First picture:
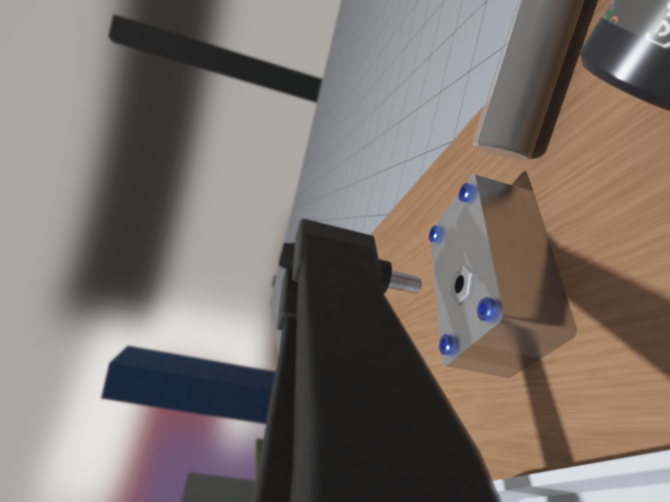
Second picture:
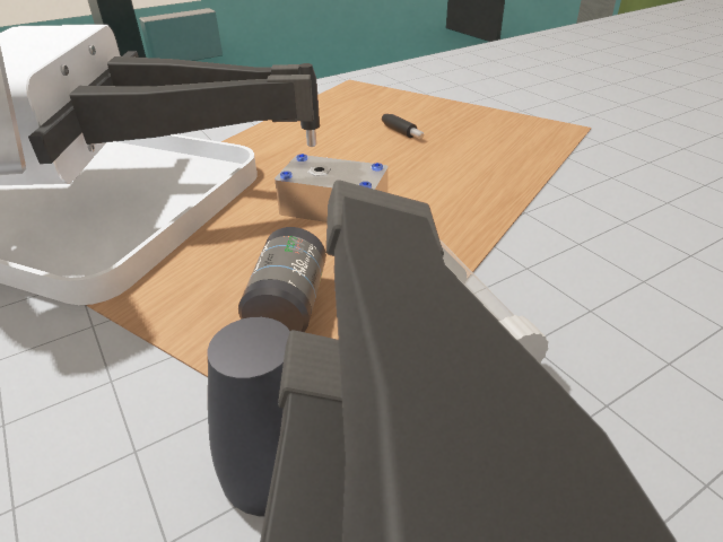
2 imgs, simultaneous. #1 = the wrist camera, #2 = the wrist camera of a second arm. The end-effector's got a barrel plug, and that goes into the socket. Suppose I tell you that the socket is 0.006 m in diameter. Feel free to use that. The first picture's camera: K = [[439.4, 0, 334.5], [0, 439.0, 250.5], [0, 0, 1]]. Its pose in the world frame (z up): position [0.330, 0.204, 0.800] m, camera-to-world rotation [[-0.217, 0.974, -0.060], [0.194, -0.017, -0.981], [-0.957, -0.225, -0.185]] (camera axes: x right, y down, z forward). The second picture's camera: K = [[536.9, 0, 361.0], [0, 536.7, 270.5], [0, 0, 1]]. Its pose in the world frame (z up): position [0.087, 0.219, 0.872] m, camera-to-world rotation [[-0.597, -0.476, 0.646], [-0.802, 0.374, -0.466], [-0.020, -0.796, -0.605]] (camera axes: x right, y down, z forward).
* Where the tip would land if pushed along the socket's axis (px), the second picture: (313, 168)
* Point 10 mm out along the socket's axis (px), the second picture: (318, 153)
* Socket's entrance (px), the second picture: (319, 169)
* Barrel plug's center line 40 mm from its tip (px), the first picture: (291, 256)
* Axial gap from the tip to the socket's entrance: 13.6 mm
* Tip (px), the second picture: (312, 145)
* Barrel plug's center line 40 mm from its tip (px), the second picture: (306, 71)
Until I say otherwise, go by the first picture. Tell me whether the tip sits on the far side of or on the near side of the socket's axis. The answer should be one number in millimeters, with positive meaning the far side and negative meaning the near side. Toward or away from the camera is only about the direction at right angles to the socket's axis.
-1.6
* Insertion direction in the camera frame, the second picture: [0.02, 0.80, 0.61]
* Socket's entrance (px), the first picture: (459, 284)
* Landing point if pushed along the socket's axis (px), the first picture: (459, 294)
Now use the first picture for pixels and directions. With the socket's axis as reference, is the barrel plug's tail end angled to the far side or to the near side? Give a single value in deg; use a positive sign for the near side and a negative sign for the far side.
0
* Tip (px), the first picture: (419, 285)
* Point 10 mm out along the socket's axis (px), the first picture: (430, 277)
